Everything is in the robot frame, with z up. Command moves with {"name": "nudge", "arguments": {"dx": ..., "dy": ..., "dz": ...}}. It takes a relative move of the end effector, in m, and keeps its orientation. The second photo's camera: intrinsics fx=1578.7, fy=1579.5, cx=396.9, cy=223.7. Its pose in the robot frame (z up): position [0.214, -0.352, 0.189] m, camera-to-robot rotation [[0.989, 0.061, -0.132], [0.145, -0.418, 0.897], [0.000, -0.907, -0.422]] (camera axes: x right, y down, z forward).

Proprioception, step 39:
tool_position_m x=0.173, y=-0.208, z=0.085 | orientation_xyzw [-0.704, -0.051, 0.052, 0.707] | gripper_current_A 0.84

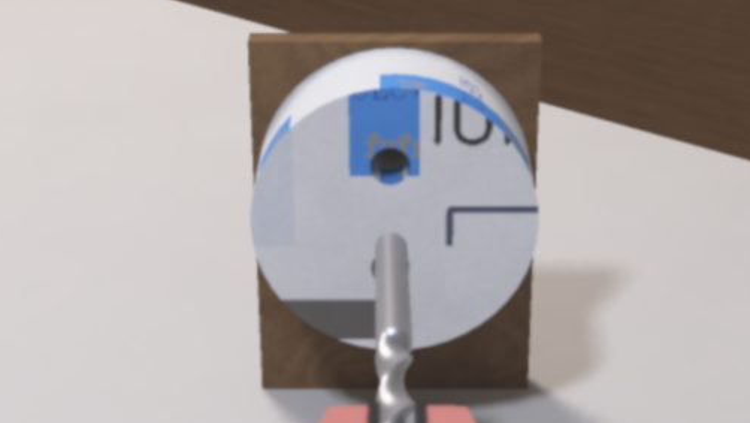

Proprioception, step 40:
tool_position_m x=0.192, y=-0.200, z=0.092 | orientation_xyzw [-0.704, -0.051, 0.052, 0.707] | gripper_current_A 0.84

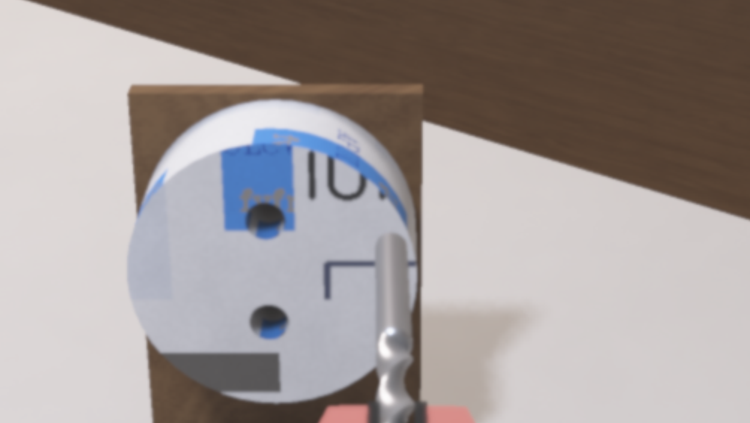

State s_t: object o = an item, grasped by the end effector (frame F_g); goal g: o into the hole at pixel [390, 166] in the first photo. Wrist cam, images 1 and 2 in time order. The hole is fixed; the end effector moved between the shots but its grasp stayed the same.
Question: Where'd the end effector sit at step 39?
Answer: x=0.173, y=-0.208, z=0.085
